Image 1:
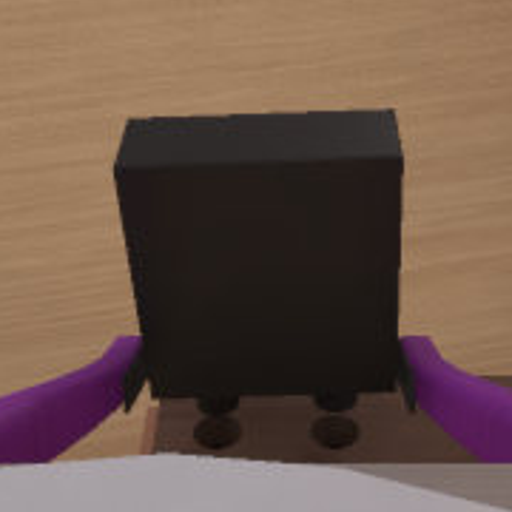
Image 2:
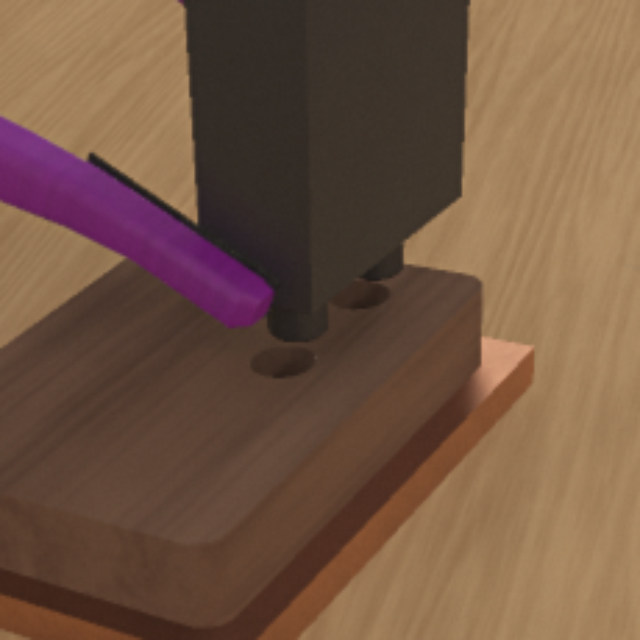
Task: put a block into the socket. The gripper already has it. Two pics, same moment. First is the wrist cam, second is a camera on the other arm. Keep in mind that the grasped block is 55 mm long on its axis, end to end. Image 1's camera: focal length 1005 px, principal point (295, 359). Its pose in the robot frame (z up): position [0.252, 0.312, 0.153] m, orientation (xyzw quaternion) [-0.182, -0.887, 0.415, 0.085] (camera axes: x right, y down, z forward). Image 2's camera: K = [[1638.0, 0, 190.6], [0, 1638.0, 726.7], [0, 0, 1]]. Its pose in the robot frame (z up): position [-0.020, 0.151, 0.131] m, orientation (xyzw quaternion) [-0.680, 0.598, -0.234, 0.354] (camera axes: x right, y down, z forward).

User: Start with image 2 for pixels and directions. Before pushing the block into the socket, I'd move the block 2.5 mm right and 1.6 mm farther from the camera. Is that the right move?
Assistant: No. That move goes the wrong way. Tilt the block's rear end 2° left, pivoting on its lower end. Shift the block 2.5 mm left and 1.6 mm farther from the camera. Then guide it straight in.
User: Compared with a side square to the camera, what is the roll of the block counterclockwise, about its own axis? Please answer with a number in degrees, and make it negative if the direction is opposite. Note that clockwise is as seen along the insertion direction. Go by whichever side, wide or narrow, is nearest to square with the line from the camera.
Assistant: -30
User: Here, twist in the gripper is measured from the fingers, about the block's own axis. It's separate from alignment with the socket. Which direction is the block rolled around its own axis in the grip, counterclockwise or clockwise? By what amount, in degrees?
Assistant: 0°
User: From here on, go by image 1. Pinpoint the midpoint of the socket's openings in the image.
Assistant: (276, 431)
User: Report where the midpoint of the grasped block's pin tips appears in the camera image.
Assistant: (276, 402)
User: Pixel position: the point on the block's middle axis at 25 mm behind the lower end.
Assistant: (269, 294)
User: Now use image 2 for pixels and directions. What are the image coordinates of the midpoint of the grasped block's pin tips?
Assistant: (337, 299)
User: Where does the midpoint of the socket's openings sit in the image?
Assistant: (322, 327)
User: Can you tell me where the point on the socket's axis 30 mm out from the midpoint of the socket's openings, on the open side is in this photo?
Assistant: (310, 125)
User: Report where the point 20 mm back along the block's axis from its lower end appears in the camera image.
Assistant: (336, 162)
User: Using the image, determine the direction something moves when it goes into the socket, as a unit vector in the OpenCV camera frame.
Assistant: [0.11, 0.76, 0.64]
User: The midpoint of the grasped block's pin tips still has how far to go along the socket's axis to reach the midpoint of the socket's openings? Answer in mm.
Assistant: 4.9 mm
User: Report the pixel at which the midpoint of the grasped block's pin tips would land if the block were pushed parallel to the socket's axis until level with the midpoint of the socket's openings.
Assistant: (339, 331)
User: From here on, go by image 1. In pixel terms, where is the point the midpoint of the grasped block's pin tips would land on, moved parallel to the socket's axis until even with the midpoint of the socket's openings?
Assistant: (277, 420)
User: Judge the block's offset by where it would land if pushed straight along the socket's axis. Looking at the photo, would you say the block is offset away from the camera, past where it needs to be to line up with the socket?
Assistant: Yes
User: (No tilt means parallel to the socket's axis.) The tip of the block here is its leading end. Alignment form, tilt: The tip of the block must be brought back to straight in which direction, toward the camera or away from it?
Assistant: The tip must be brought back 2° away from the camera.
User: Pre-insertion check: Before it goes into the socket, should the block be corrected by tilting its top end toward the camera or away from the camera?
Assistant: Its top end should be tilted 2° toward the camera.
